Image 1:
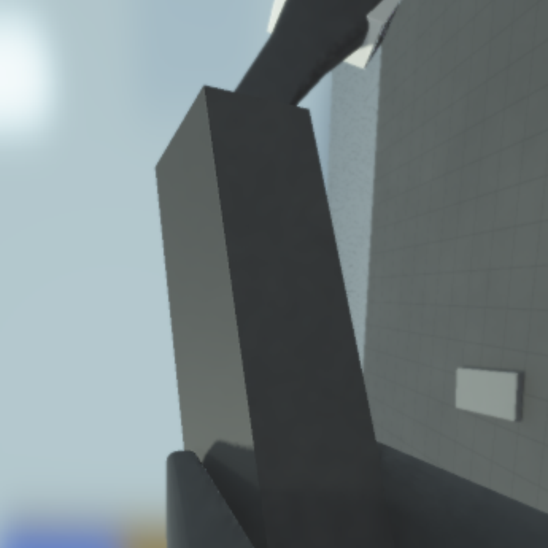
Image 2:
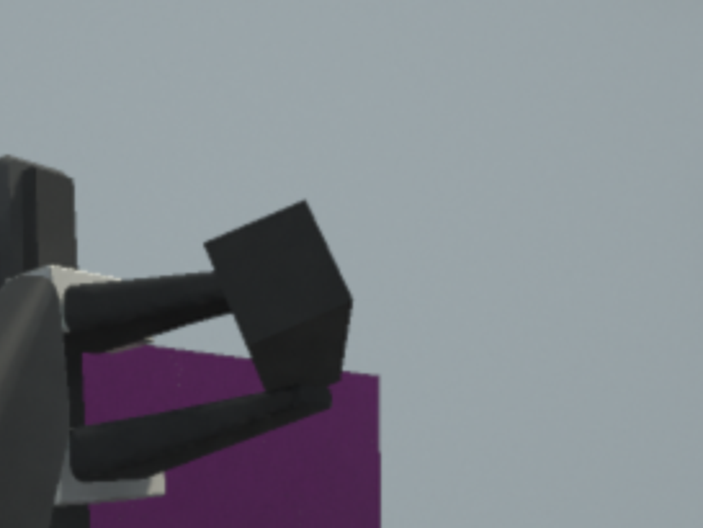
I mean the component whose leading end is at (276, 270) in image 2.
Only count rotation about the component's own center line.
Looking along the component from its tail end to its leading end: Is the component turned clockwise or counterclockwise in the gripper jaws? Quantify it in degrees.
clockwise, 16.5°
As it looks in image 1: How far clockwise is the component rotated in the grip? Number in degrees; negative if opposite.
16.5
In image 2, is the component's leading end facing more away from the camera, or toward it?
toward
